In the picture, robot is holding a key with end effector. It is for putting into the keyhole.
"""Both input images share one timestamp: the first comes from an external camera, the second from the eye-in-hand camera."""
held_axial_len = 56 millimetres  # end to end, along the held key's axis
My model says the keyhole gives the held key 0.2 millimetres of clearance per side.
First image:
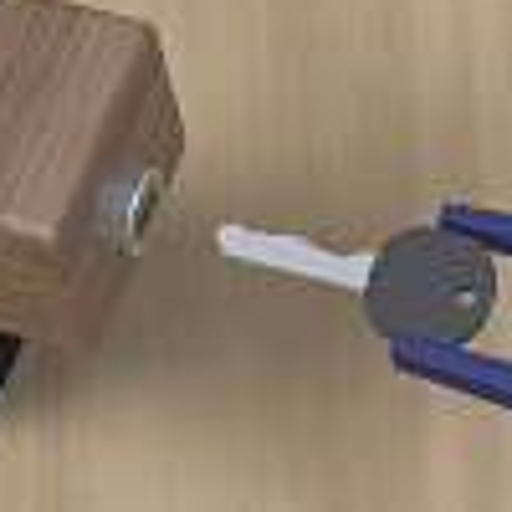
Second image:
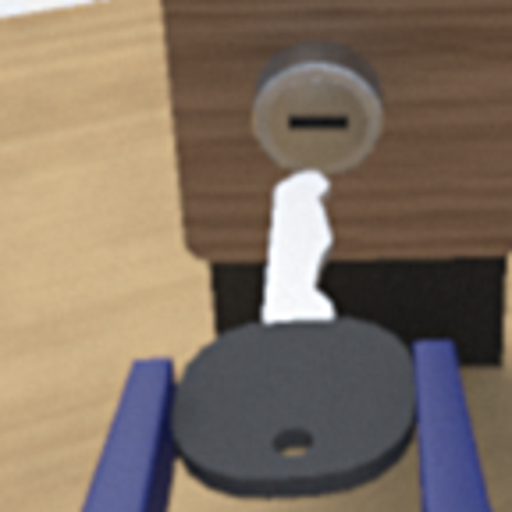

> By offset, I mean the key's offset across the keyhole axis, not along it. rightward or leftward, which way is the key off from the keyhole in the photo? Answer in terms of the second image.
leftward

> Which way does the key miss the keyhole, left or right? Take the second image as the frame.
left

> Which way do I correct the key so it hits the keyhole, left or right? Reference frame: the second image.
right
